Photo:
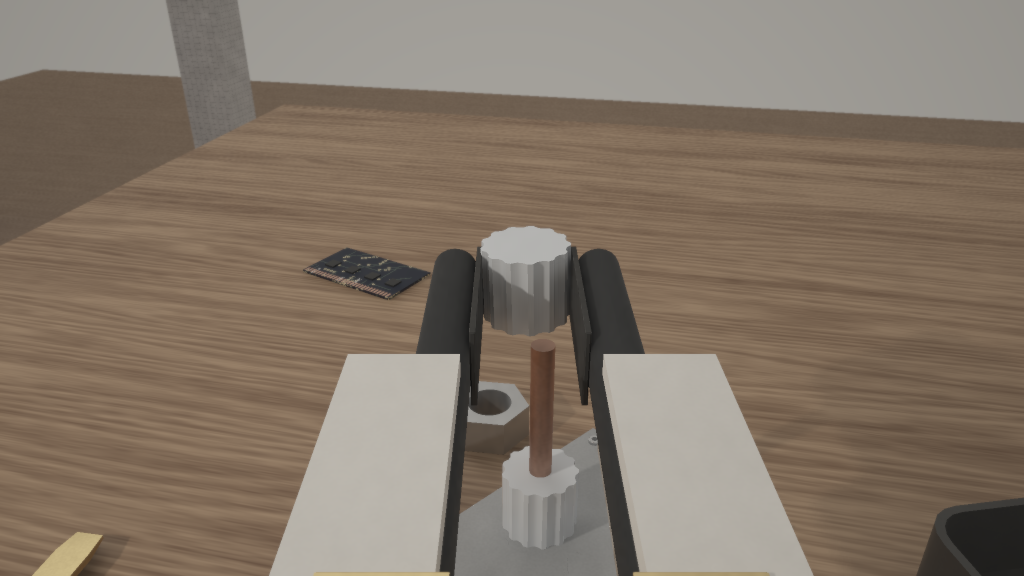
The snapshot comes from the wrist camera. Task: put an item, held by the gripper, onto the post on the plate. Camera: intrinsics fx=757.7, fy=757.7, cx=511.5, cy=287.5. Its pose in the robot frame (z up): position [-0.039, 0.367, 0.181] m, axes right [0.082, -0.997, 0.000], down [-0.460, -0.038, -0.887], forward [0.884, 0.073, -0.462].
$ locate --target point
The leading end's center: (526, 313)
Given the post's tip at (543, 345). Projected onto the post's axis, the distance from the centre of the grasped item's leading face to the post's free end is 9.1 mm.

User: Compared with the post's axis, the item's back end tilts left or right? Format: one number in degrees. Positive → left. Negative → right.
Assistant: 1

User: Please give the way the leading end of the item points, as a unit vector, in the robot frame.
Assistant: [0.02, -0.02, -1.00]

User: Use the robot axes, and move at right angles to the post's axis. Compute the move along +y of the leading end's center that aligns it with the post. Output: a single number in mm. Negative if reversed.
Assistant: -4

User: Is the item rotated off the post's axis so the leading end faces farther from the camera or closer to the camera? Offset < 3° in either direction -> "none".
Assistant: none

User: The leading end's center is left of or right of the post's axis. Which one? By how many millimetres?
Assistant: left, 4 mm

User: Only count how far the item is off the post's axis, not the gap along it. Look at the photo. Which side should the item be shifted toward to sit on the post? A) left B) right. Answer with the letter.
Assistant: B

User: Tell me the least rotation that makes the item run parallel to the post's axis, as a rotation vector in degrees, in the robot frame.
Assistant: [1, 1, 0]

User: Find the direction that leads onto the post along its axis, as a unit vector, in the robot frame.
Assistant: [0.00, 0.00, -1.00]

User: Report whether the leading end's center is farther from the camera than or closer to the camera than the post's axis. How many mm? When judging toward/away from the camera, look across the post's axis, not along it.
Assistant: farther, 1 mm

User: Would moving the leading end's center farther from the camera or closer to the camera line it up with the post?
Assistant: closer

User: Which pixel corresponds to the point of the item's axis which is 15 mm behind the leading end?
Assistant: (525, 261)

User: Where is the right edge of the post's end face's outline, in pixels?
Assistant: (555, 345)

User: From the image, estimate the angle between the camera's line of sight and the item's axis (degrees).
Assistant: 60°

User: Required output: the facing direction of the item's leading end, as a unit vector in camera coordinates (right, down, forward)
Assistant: [0.03, 0.88, 0.47]

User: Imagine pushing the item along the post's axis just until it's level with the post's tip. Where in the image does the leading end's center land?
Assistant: (526, 343)
